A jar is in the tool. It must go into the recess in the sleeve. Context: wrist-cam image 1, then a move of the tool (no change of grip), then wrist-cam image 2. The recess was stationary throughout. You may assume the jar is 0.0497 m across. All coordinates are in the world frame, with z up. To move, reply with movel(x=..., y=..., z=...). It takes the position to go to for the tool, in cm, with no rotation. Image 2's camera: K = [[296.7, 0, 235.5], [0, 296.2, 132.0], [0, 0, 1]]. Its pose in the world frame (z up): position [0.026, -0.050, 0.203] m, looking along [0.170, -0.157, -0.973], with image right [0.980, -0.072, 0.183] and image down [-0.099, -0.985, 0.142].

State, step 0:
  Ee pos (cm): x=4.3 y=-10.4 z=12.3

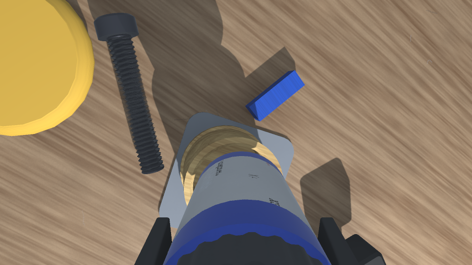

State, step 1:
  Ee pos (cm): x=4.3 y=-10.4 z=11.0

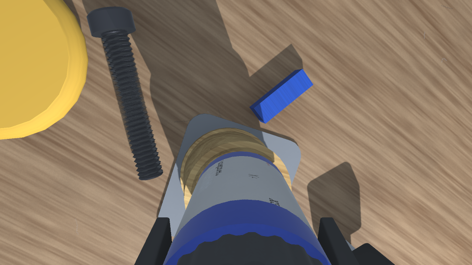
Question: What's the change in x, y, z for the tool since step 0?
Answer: x=0.0 y=0.0 z=-1.3

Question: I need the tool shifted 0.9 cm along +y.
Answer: movel(x=4.3, y=-9.5, z=11.0)
